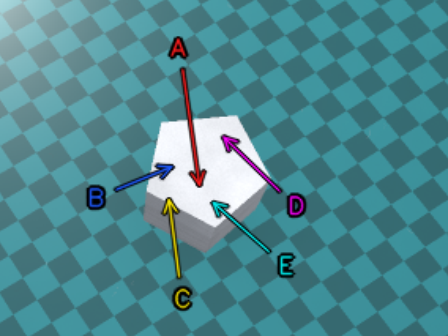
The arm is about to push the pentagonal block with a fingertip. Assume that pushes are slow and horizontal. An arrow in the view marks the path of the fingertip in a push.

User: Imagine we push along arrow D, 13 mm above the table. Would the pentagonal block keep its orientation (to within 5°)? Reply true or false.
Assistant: false
